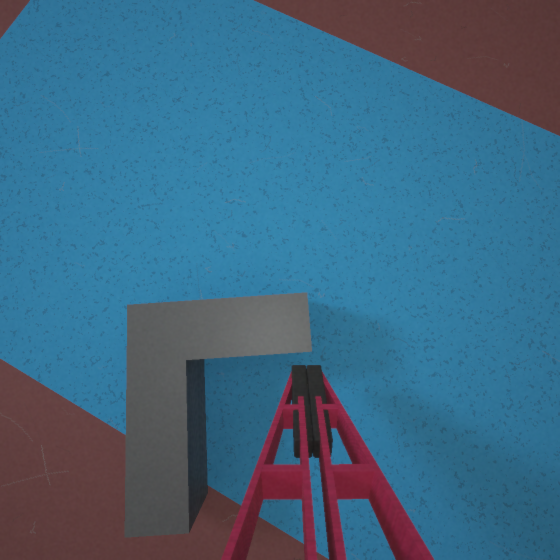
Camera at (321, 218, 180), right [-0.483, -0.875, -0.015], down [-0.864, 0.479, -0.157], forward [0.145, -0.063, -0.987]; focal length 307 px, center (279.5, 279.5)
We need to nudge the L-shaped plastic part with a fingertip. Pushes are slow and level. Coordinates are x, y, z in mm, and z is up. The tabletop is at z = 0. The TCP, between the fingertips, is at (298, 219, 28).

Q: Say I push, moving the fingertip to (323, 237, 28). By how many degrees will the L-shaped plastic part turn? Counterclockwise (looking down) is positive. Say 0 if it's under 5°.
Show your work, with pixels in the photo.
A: The push goes from (305, 373) to (247, 344).
In the photo, it goes mostly left.
The center of mass is at (200, 374). Projected to the push's height, it's at (194, 377).
The push's line passes above the center of mass.
Pushing left, above the center of mass, turns it counterclockwise.
Answer: 10

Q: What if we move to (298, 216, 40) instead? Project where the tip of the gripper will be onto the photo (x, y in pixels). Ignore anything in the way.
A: (314, 373)
